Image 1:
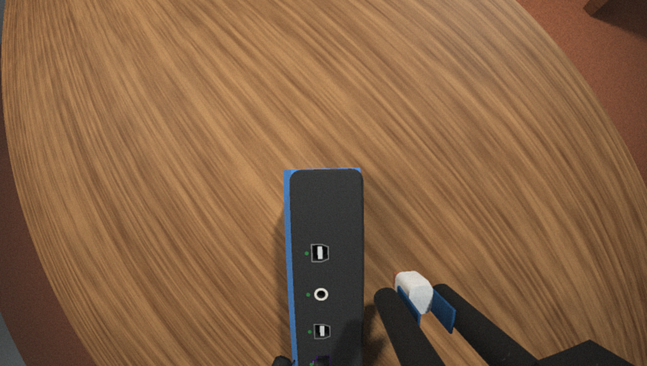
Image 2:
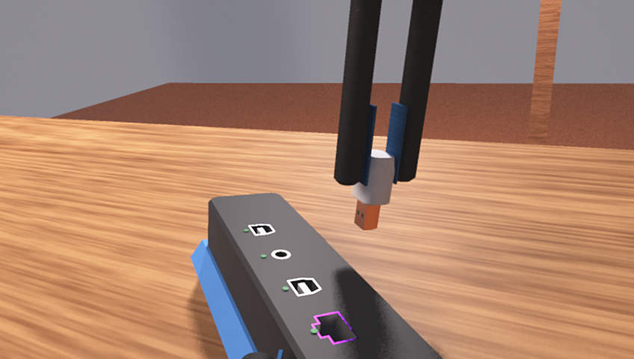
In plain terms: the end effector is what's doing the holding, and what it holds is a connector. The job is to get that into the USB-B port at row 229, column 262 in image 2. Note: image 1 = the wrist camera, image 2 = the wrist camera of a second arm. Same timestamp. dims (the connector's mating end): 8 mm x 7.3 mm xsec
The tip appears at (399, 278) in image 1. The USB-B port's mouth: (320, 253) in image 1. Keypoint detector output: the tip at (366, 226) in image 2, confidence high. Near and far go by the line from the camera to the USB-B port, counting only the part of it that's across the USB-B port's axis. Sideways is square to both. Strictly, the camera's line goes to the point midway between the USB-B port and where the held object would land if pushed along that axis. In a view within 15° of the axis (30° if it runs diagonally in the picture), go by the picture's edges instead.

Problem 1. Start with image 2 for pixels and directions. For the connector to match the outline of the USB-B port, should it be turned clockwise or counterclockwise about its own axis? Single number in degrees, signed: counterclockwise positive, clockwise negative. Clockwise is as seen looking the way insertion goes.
1
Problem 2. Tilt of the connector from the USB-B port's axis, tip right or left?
Left
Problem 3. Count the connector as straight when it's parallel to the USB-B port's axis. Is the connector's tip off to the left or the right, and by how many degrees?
The left, 2°
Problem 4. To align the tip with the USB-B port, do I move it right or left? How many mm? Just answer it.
Left, 42.7 mm
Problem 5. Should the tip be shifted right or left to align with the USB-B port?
Left
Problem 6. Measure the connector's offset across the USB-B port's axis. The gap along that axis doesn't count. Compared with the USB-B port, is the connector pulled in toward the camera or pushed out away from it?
Pushed out
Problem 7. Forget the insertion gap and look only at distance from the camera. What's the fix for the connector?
Move it toward the camera.
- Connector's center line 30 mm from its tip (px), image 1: (419, 299)
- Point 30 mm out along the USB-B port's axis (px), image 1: (319, 270)
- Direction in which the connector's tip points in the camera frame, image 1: [-0.04, 0.02, 1.00]
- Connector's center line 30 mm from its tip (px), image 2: (376, 156)
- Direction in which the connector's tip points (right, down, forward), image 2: [-0.11, 0.95, 0.28]
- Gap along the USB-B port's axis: 3.3 mm
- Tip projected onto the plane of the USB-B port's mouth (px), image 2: (365, 233)
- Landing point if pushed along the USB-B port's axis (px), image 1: (398, 276)
